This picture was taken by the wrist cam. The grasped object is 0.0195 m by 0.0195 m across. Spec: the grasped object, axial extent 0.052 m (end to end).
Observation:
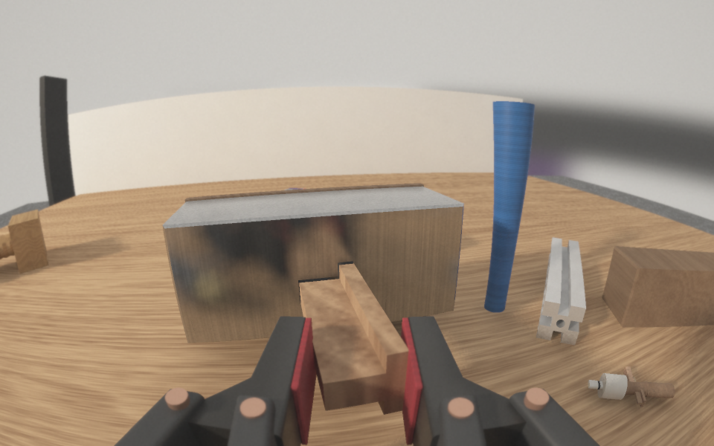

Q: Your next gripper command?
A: It's lined up and straight, so slide it straight in.
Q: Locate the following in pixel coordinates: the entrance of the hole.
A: (326, 289)
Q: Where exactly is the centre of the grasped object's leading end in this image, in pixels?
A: (327, 291)
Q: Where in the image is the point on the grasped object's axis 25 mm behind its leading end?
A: (341, 329)
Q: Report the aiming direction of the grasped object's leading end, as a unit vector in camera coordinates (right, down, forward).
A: [-0.24, -0.27, 0.93]
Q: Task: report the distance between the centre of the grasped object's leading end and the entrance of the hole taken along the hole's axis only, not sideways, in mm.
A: 2
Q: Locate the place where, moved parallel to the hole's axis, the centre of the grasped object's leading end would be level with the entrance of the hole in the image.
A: (326, 289)
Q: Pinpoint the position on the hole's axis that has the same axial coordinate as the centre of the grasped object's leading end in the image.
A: (327, 291)
